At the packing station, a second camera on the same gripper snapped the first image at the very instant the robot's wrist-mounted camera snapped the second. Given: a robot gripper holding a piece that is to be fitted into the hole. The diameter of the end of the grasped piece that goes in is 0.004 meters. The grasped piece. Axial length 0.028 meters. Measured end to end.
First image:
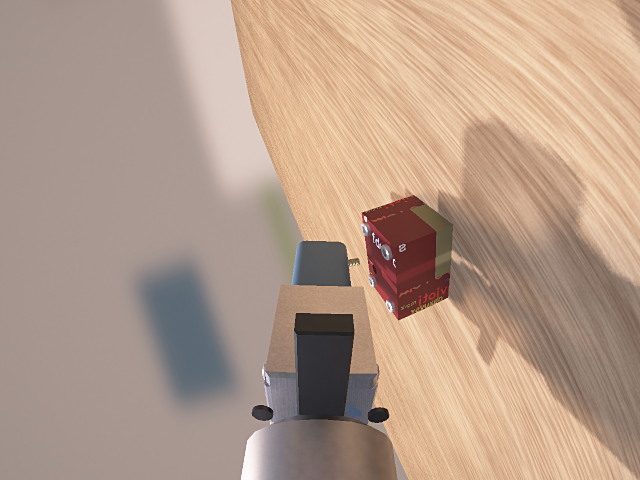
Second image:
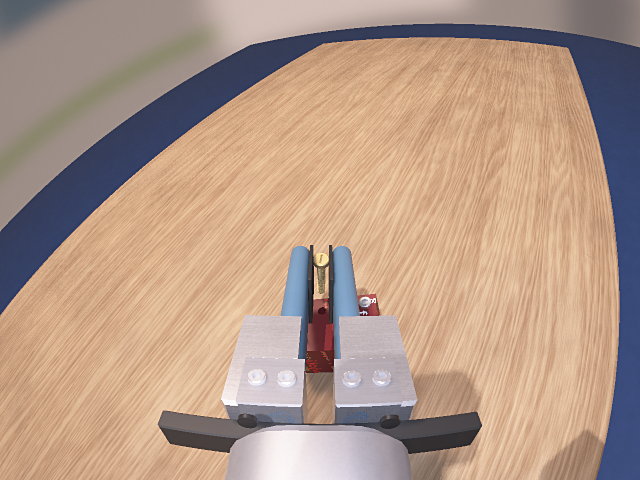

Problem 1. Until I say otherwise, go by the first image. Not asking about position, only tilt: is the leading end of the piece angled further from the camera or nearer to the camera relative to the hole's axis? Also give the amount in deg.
Can't tell exactly from this view: probably between 6 deg nearer and 24 deg further. A closer look or another angle would help.

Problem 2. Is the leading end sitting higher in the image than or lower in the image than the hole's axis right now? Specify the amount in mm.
6.4 mm higher

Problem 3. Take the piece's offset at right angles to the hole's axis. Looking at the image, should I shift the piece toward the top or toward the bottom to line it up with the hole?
Shift it toward the bottom of the image.

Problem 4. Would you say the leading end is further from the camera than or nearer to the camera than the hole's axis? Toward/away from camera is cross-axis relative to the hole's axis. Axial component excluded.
further

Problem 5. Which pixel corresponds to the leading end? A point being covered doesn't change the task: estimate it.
[358, 261]

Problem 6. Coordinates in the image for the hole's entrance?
[374, 269]

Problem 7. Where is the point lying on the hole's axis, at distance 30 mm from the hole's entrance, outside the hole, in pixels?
[315, 291]

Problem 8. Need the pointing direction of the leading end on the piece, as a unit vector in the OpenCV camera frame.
[0.92, -0.14, 0.36]

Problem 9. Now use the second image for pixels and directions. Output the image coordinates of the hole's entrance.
[322, 310]

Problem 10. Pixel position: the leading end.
[321, 290]

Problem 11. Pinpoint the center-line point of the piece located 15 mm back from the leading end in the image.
[321, 274]

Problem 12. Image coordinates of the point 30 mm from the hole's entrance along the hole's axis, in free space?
[305, 275]

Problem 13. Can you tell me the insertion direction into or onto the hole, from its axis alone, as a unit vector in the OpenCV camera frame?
[0.24, 0.71, 0.67]

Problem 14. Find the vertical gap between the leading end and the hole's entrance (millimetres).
4.3

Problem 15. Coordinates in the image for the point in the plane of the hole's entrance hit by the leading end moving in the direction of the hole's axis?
[323, 295]

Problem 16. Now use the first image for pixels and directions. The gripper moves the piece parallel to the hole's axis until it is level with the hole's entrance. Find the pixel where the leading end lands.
[366, 258]
